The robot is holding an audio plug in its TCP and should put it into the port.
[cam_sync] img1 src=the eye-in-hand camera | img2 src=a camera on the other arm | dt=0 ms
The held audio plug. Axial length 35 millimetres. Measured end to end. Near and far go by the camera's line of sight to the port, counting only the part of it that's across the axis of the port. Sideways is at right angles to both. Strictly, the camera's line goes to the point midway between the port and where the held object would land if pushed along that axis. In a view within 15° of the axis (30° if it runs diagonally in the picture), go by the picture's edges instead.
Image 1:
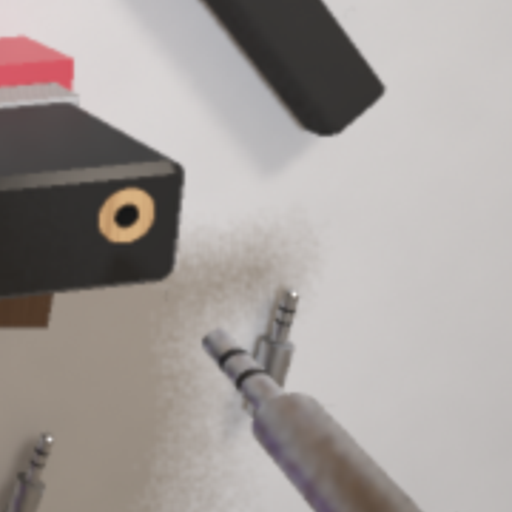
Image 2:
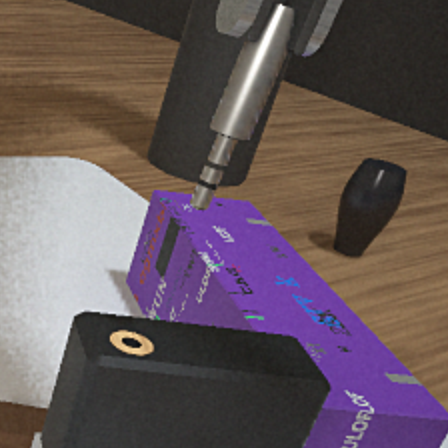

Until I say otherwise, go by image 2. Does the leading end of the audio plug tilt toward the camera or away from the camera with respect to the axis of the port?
Toward

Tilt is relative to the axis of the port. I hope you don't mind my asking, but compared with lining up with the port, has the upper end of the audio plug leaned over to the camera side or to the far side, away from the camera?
Far side

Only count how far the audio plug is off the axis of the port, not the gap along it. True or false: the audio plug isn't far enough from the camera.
False

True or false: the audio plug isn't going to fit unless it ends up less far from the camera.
True

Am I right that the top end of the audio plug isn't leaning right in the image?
No
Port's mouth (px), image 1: (126, 215)
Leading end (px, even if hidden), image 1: (214, 338)
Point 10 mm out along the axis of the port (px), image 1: (167, 245)
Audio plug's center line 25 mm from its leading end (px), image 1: (360, 504)
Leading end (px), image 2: (197, 207)
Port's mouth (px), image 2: (131, 342)
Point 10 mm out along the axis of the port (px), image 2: (145, 298)
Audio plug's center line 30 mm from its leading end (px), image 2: (269, 40)
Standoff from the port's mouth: 28.0 mm
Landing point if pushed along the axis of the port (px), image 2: (153, 338)
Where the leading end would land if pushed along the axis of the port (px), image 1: (91, 237)
